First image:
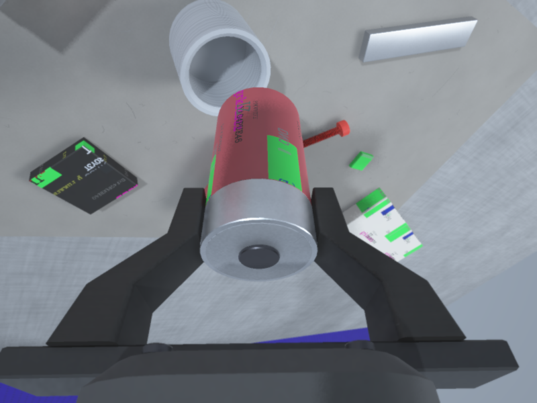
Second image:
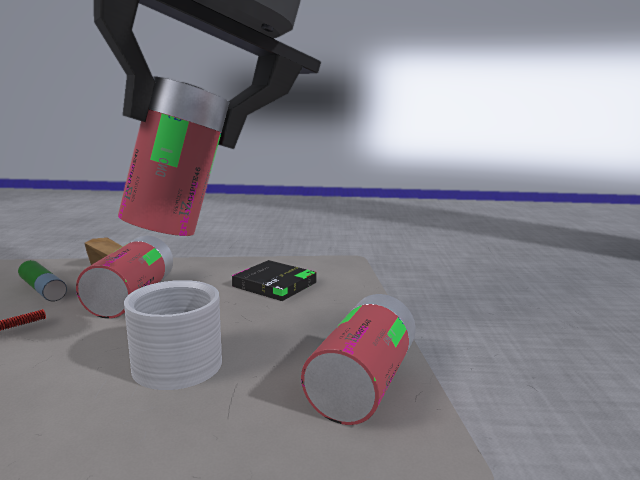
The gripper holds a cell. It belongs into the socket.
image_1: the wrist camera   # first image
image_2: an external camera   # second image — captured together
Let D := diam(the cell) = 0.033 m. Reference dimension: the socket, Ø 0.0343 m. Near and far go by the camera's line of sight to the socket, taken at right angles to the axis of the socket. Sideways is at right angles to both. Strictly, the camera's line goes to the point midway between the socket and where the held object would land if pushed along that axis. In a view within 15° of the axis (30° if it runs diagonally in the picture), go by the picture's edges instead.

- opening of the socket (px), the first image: [227, 76]
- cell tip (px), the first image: [258, 124]
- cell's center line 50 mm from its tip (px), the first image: [258, 223]
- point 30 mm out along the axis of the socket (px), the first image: [246, 113]
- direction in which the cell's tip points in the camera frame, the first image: [-0.02, -0.76, 0.65]
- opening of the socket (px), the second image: [172, 296]
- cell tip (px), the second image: [156, 225]
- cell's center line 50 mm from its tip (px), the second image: [185, 114]
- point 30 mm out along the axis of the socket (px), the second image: [168, 234]
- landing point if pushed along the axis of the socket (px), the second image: [162, 296]
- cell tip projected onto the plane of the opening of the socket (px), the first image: [236, 81]
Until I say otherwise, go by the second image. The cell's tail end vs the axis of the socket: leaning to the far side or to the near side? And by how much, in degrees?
far side, 3.7°
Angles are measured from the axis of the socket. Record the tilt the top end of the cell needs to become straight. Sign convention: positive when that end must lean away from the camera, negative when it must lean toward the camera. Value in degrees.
-3.7°
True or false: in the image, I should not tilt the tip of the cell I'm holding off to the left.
True
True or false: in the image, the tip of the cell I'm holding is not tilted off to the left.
False
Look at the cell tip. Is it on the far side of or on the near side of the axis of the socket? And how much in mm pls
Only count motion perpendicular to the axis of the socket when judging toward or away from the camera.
far side, 2 mm
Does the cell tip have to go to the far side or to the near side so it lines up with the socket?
near side
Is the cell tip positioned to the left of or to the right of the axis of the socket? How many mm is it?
left, 4 mm
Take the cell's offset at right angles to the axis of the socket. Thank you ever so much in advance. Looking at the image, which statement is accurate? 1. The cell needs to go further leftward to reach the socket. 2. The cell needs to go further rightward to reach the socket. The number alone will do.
2
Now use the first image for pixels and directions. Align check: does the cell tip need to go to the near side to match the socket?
yes
